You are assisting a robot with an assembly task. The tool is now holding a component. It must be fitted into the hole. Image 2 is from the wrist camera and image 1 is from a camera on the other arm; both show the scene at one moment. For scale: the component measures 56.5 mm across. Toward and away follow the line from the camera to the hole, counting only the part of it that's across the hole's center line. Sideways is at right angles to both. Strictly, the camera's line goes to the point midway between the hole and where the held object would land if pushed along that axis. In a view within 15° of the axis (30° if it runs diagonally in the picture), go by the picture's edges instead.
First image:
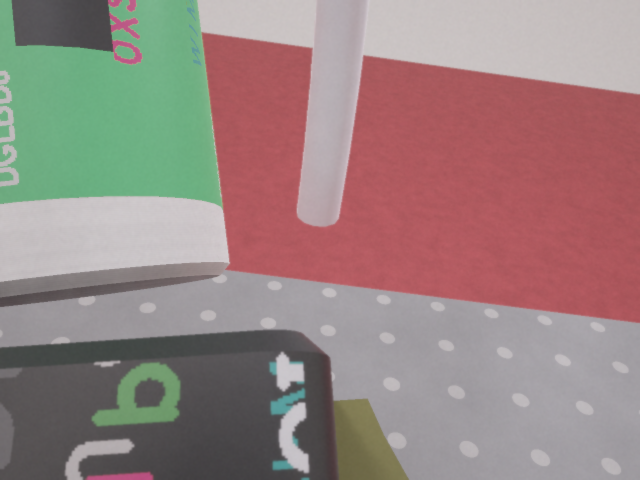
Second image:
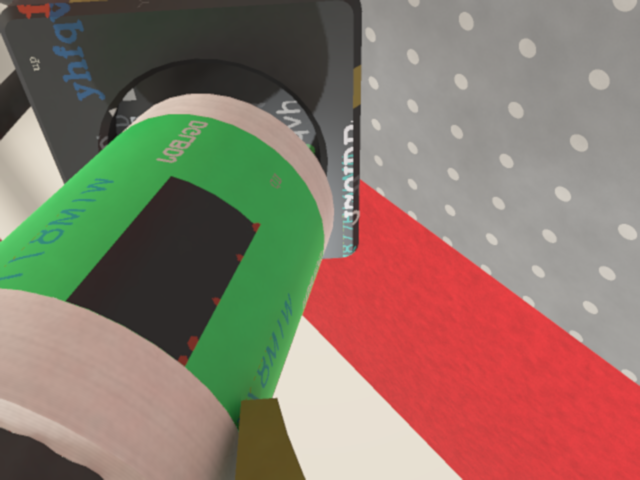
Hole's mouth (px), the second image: (215, 166)
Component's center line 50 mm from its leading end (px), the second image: (132, 340)
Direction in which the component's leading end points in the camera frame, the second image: [0.24, -0.59, 0.77]
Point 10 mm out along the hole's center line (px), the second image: (212, 187)

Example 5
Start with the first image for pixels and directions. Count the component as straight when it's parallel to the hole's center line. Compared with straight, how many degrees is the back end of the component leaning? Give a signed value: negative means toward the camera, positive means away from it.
-13°

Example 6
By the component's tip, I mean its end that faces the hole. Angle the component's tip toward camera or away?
toward

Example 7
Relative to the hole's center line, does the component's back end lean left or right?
Left

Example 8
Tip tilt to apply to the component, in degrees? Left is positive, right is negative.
+10°
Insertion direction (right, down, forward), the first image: [0.06, 0.93, -0.36]
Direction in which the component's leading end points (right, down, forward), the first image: [0.14, 0.99, -0.09]
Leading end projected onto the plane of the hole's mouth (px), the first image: (66, 401)
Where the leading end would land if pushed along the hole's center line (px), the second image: (232, 154)
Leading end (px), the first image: (77, 294)

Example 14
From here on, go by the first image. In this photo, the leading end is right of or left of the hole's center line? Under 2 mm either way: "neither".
neither

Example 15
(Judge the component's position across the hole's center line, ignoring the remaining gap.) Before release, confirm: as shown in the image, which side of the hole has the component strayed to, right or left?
Left
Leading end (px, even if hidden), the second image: (227, 195)
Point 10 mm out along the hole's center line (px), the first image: (80, 335)
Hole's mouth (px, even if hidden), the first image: (75, 396)

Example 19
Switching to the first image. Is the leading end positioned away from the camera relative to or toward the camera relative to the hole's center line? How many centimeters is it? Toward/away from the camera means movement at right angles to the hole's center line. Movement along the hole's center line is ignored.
Away, 0.7 cm
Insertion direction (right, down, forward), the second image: [-0.05, -0.66, 0.75]

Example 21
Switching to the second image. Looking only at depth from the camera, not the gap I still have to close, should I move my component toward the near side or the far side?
Toward the far side.

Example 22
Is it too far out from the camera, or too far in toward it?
Too far in toward the camera, 5 mm.
